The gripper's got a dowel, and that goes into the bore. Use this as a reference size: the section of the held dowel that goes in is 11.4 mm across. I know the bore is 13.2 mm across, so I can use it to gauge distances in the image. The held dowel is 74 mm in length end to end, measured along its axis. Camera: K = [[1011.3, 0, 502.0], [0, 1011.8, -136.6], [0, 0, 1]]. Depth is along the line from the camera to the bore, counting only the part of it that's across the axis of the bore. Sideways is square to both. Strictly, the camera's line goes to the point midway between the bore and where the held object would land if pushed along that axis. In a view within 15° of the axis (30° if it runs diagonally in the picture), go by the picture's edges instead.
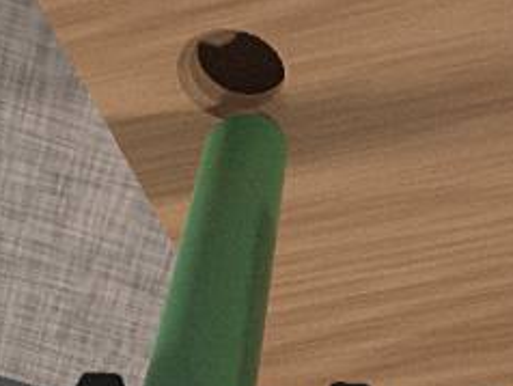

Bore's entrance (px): [234, 76]
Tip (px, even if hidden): [248, 143]
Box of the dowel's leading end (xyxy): [214, 116, 280, 169]
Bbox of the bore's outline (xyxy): [186, 35, 282, 114]
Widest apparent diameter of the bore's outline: 98 px
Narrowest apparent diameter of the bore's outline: 76 px
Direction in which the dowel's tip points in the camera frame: [-0.11, -0.36, 0.93]

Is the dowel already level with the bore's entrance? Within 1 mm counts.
Yes
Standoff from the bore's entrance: 0.9 mm
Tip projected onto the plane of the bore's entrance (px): [249, 139]

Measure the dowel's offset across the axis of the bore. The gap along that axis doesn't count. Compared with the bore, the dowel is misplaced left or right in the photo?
Right

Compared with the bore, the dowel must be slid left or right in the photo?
Left

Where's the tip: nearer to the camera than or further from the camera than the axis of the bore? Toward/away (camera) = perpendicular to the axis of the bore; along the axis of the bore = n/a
Further

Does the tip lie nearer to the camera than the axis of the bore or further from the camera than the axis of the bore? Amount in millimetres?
9.5 mm further

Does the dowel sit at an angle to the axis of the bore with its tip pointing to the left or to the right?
Left

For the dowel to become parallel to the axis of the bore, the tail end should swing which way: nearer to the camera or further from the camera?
Further

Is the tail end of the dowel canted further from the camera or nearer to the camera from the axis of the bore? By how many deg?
6.9° nearer
